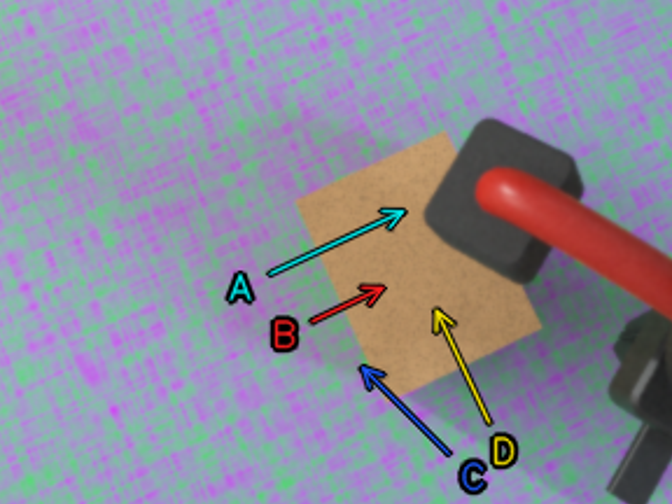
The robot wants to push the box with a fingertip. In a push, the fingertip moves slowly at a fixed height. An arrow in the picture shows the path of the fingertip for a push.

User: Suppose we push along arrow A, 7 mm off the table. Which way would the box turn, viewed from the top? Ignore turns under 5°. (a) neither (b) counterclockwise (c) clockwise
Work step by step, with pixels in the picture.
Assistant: The push goes from [270, 273] to [402, 211].
In the picture, it goes mostly right.
The center of mass is at [415, 267].
The push's line passes above the center of mass.
Pushing right, above the center of mass, turns it clockwise.
Answer: c
